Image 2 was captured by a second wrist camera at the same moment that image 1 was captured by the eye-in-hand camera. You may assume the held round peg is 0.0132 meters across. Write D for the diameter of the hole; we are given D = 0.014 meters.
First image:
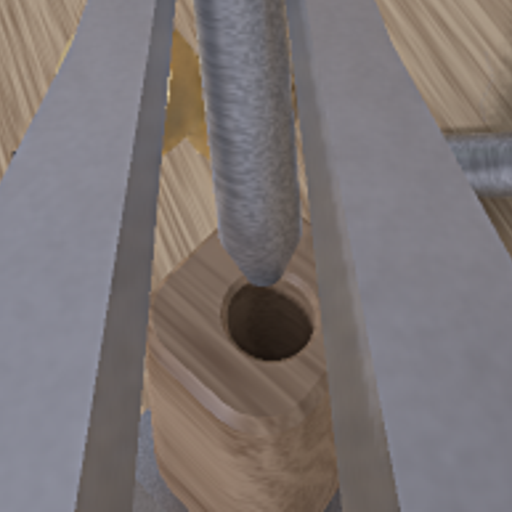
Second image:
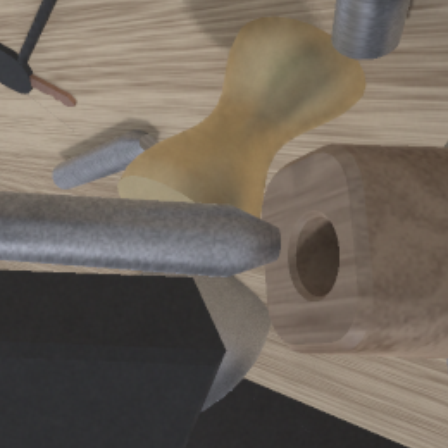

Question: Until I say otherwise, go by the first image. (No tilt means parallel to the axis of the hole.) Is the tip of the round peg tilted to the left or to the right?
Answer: The tip is tilted to the right.

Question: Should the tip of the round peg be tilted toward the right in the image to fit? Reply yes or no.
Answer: no

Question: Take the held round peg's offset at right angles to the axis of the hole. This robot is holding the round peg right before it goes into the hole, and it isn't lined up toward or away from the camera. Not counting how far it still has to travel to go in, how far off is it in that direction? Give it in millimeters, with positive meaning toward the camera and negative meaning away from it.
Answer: -4 mm

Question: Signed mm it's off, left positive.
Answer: 1 mm

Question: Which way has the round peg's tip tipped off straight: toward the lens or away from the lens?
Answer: Toward the lens, by 9°.

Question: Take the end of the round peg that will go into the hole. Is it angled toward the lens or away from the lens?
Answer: Toward the lens

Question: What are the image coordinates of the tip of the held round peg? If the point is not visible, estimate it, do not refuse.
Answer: (264, 270)

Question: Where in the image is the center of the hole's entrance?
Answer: (270, 313)

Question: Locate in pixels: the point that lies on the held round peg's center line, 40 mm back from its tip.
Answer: (243, 50)

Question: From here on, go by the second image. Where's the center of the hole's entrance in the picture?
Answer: (312, 255)

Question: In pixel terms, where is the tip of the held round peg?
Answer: (275, 244)

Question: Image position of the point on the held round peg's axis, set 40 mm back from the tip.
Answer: (46, 228)

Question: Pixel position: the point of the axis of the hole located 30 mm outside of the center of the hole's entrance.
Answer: (139, 250)

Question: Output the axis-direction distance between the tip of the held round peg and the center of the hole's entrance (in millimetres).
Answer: 5 mm

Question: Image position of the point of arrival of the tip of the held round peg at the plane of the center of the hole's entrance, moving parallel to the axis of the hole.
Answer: (300, 244)

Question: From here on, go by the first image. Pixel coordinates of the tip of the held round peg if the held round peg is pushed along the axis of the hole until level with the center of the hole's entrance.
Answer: (264, 289)

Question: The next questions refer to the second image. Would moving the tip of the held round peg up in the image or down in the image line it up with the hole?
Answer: down

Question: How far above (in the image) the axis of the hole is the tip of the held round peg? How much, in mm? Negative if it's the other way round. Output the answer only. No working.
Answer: 2

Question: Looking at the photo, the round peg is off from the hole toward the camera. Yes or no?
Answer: No
